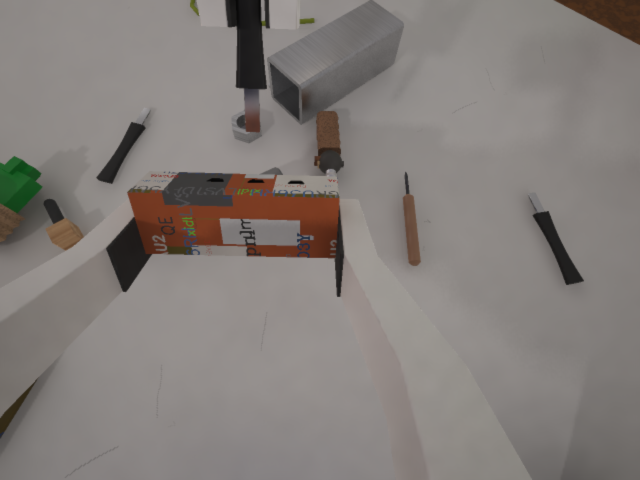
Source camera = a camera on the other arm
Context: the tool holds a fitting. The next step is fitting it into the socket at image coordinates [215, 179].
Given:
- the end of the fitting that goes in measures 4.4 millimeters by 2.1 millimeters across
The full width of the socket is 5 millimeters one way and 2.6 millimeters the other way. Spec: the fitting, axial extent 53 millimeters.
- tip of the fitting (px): [253, 130]
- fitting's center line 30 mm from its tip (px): [249, 15]
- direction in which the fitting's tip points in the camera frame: [-0.09, 0.78, 0.62]
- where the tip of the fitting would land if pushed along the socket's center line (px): [255, 161]
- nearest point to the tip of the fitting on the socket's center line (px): [210, 145]

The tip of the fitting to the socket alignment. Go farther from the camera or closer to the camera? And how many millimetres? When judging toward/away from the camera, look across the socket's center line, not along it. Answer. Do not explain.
closer, 12.6 mm

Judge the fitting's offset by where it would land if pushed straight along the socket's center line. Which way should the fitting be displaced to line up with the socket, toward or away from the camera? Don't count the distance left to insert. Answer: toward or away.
toward

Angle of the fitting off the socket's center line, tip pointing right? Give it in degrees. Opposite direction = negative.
-2

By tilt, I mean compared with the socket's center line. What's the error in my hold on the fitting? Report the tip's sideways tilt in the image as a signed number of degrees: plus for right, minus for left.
-2°

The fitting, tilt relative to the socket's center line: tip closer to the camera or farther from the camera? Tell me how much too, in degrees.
farther, 5 degrees

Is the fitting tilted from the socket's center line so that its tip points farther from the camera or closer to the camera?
farther

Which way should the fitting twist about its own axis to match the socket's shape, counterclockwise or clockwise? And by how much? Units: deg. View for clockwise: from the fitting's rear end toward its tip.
Hard to tell from this view: somewhere between 37 degrees clockwise and 4 degrees clockwise. A closer look or another angle would help.
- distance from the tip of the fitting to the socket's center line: 17.6 mm
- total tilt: 6 degrees
